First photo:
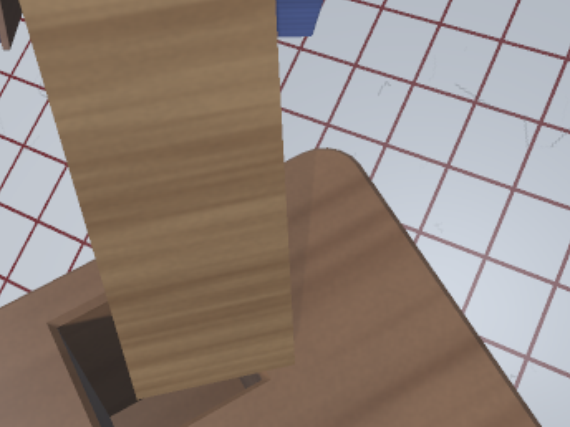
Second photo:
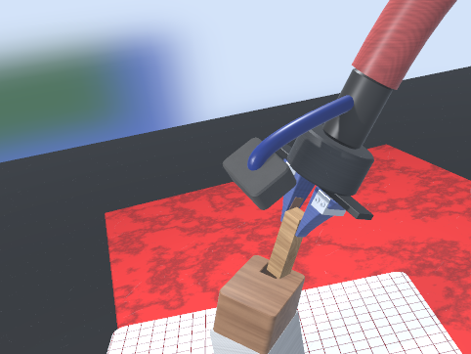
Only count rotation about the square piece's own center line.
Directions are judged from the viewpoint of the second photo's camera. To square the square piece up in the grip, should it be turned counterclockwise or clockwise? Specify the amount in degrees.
12 degrees clockwise
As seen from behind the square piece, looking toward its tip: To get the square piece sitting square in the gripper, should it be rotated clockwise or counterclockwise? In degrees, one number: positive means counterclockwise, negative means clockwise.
-12
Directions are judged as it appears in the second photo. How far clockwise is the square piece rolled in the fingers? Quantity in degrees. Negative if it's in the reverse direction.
-12
